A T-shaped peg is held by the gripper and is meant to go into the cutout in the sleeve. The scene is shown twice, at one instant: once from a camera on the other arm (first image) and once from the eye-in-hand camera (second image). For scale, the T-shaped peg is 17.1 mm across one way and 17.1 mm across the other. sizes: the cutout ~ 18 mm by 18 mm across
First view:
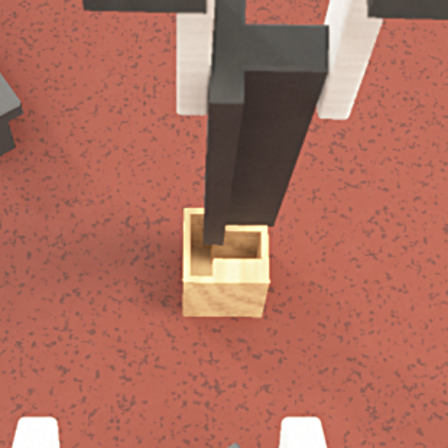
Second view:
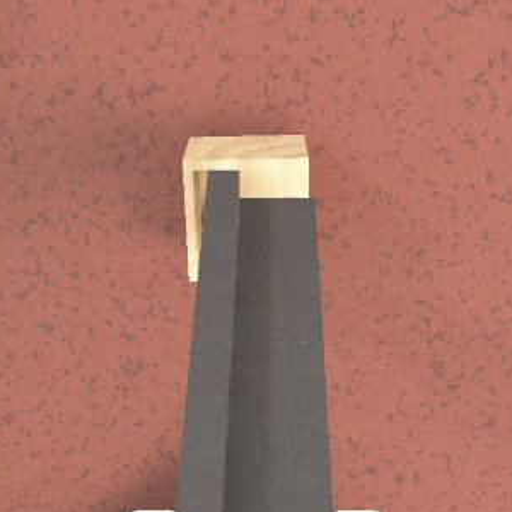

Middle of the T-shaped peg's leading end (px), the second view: (262, 215)

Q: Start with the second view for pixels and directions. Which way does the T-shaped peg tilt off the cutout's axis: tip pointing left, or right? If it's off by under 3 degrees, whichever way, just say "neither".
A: neither
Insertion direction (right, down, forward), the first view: [0.01, 0.37, 0.93]
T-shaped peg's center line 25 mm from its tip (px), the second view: (260, 305)
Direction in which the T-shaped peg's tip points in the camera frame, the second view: [0.01, -0.69, 0.72]
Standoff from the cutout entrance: 10 mm
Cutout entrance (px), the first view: (225, 244)

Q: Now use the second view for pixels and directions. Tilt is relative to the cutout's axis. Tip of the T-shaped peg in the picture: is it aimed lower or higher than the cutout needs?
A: higher
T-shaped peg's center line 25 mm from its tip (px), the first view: (244, 178)
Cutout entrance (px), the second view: (247, 221)

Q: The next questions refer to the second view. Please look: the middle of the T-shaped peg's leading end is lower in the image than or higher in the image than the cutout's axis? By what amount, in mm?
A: 4 mm higher

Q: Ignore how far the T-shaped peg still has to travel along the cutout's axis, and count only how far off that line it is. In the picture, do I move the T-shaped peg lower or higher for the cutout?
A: Move it lower in the picture.
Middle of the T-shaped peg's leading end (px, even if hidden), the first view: (238, 212)

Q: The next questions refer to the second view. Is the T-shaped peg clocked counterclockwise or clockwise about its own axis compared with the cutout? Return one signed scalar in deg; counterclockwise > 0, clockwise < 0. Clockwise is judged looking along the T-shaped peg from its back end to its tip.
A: -1
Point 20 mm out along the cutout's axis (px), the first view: (230, 201)

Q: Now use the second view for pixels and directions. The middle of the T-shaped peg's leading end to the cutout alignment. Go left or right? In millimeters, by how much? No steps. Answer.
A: 3 mm left
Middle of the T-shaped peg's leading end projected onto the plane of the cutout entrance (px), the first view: (236, 232)
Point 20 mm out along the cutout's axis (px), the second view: (245, 256)
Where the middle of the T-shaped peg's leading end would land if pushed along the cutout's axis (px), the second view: (261, 200)

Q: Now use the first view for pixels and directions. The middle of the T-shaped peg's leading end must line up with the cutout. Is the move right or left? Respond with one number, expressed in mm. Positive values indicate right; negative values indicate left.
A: -2

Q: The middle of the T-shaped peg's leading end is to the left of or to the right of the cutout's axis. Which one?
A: Right
